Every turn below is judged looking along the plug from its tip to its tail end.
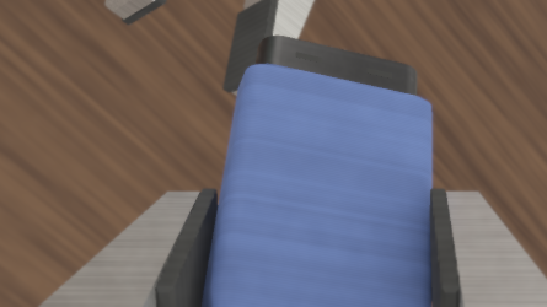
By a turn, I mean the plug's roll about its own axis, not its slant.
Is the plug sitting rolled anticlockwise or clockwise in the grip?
anticlockwise
